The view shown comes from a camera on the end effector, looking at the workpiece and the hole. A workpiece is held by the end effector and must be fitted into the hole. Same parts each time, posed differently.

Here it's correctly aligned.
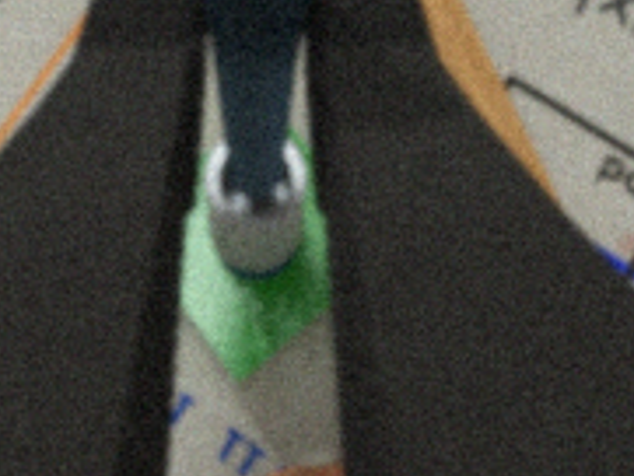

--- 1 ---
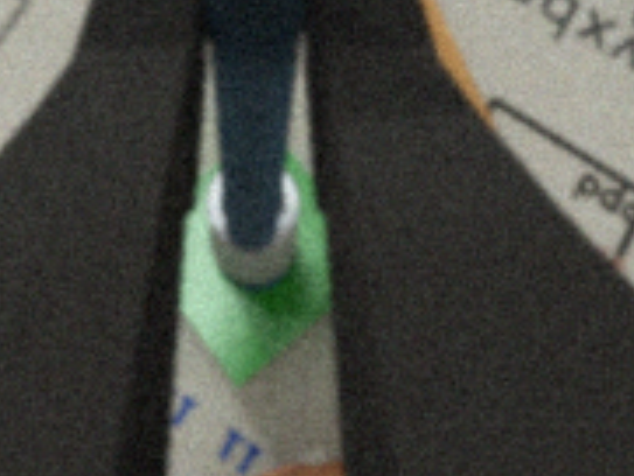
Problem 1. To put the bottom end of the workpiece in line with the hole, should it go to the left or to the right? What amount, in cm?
right, 0.02 cm
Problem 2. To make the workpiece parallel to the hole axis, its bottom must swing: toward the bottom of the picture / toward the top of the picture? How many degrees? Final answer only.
up, 5 deg
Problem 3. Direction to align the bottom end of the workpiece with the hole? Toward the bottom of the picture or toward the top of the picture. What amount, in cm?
up, 0.63 cm
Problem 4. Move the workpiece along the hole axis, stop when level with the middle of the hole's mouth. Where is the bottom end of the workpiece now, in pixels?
(252, 240)

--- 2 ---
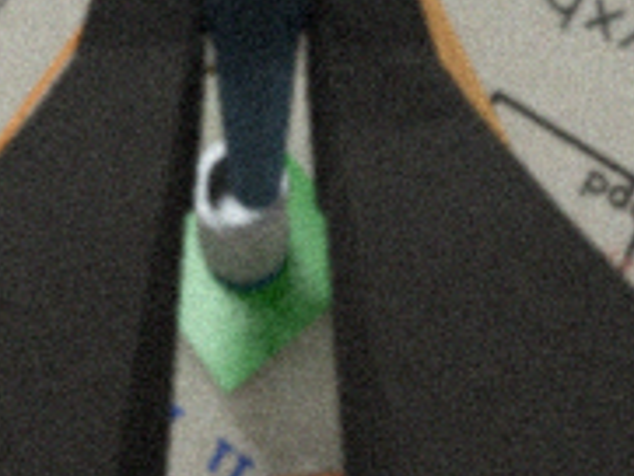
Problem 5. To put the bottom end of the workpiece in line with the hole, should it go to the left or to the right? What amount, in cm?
left, 0.26 cm
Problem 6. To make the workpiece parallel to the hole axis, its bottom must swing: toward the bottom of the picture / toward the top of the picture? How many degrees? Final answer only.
0 deg
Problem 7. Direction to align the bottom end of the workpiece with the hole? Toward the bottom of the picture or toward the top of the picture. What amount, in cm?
up, 0.13 cm
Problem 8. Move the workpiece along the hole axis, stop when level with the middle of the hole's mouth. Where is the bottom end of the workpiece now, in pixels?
(255, 194)

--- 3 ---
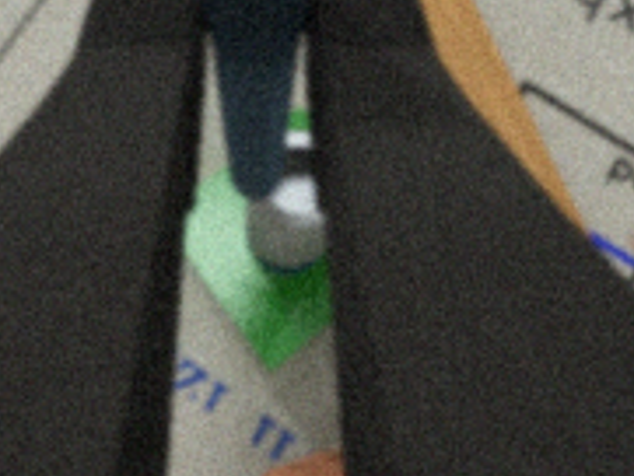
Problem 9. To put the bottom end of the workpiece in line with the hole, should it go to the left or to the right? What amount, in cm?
right, 0.75 cm
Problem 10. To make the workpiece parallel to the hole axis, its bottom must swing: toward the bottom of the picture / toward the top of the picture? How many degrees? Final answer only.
0 deg
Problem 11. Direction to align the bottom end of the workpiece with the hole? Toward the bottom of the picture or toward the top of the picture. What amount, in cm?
up, 0.22 cm
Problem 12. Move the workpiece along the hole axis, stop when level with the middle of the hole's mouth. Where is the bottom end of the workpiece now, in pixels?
(255, 191)

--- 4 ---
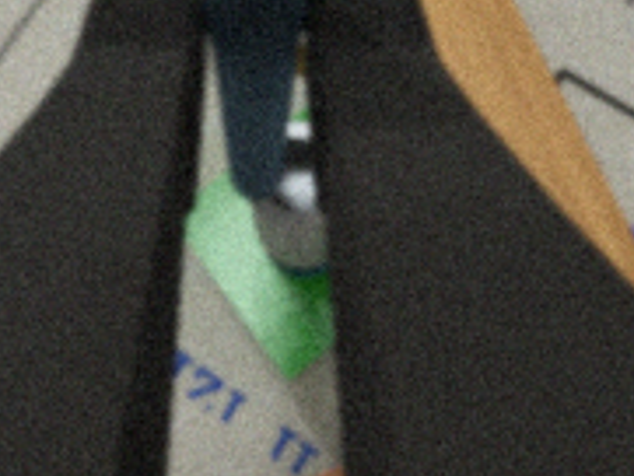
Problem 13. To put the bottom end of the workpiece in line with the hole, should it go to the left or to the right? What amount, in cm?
right, 0.59 cm
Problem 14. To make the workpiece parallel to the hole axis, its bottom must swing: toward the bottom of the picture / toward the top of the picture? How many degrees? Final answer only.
0 deg
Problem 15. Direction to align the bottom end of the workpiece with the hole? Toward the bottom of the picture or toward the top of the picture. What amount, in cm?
up, 0.03 cm
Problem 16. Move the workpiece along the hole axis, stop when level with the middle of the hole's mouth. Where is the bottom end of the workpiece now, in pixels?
(256, 176)

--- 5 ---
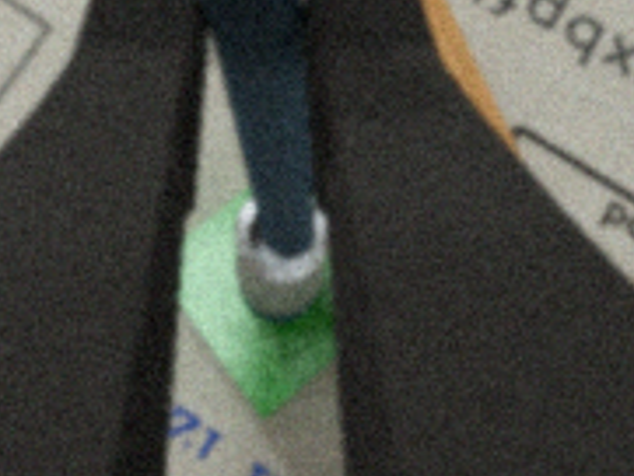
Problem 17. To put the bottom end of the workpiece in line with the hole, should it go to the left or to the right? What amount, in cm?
left, 0.08 cm
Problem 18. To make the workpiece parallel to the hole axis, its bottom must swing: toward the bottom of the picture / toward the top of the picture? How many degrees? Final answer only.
up, 4 deg
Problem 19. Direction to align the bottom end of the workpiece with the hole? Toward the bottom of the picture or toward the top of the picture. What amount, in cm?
up, 0.28 cm
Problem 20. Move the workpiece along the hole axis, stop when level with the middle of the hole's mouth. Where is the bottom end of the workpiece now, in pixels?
(286, 250)

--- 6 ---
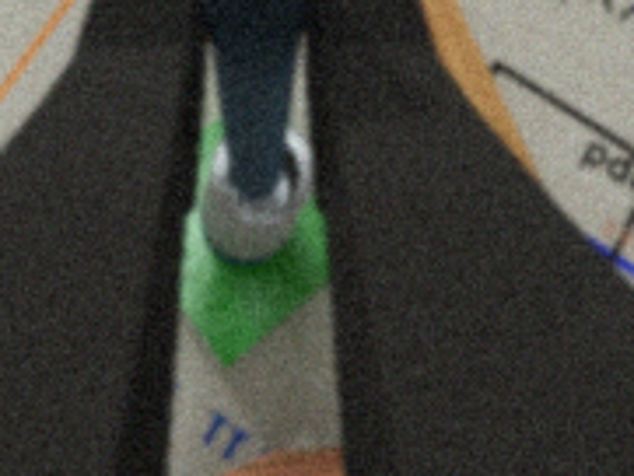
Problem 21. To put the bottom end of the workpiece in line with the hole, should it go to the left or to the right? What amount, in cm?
right, 0.13 cm
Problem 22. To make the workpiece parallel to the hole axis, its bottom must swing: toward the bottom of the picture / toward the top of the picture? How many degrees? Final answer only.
up, 1 deg
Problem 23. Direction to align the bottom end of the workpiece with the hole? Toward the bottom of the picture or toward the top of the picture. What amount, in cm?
up, 0.05 cm
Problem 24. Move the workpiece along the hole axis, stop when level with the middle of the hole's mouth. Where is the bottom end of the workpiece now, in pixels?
(255, 175)

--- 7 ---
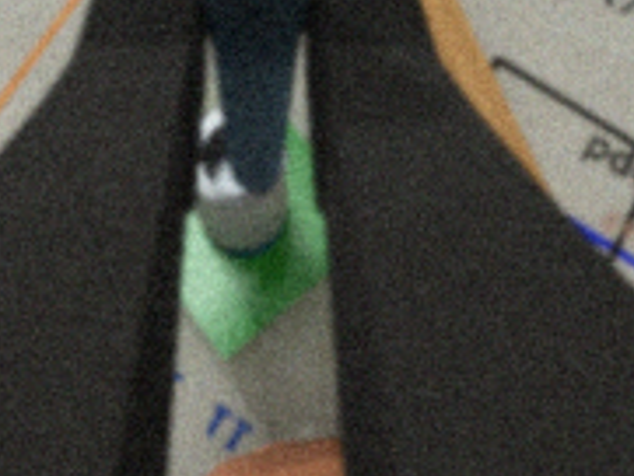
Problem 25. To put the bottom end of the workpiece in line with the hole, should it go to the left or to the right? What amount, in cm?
left, 0.30 cm
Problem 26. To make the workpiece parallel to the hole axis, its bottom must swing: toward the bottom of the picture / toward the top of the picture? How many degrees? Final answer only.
0 deg
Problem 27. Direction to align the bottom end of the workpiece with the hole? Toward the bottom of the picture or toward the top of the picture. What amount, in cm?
up, 0.23 cm
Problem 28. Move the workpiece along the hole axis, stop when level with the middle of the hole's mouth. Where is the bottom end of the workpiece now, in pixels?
(255, 170)
